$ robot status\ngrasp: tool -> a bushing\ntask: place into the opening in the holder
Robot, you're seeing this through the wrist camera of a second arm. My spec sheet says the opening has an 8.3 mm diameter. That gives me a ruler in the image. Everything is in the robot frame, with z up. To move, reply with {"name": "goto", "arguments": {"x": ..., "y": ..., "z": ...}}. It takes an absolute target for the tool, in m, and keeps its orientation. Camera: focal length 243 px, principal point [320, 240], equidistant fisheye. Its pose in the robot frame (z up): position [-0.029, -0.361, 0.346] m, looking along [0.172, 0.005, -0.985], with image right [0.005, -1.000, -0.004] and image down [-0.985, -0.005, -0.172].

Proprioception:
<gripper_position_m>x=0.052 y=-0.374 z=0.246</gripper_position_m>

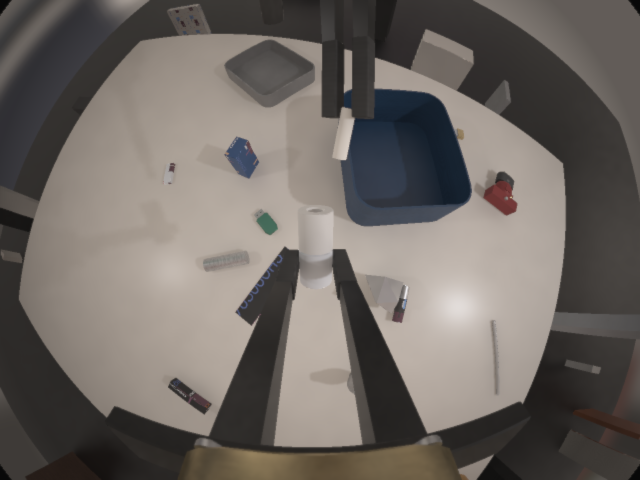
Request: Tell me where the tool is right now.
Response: x=0.052 y=-0.374 z=0.246
